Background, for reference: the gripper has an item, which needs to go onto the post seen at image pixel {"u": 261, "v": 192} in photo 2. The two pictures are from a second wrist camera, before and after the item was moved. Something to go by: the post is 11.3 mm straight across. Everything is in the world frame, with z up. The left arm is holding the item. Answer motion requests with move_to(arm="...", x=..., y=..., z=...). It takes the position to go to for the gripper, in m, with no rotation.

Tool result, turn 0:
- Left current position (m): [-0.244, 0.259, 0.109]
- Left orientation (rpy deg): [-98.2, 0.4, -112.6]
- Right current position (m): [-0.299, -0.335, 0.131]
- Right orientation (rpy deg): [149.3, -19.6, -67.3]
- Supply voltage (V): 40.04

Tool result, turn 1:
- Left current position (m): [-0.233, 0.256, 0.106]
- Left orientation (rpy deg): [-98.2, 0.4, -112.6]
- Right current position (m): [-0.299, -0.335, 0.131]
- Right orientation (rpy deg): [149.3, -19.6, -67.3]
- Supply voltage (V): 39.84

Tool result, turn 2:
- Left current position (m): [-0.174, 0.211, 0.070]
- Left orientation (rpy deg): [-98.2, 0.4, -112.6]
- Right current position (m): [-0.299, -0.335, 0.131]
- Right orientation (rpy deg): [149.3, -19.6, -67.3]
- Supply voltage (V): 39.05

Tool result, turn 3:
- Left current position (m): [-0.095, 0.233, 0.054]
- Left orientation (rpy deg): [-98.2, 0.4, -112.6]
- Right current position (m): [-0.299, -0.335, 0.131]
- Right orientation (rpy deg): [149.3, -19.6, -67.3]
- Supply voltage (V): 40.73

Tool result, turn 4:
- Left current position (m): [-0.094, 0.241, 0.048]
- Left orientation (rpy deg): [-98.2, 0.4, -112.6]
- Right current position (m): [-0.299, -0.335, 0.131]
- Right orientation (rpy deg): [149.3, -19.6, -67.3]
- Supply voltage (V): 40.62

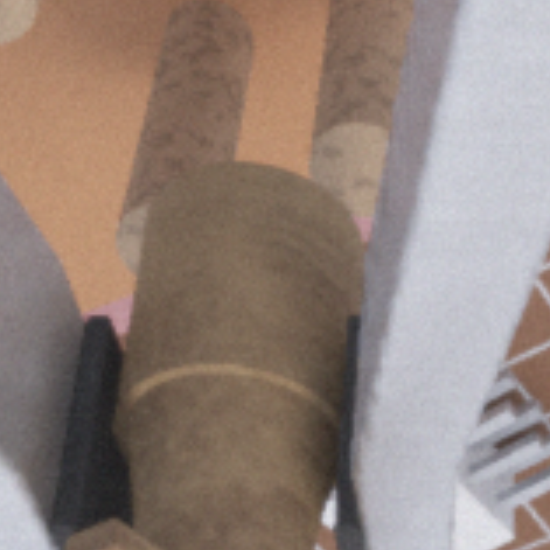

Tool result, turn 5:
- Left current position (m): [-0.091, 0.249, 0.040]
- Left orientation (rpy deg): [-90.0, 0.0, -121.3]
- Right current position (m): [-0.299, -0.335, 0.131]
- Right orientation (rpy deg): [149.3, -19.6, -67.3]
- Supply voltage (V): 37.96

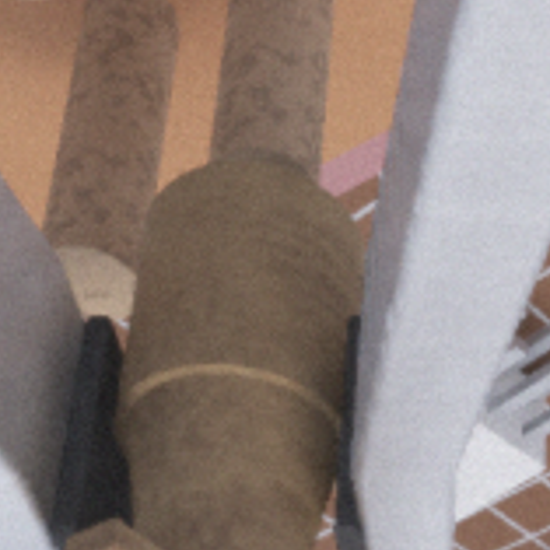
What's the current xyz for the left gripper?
[-0.091, 0.249, 0.040]
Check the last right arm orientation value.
[149.3, -19.6, -67.3]
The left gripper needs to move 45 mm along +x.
move_to(arm="left", x=-0.046, y=0.249, z=0.040)
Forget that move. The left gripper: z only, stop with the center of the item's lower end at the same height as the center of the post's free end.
move_to(arm="left", x=-0.091, y=0.249, z=0.033)
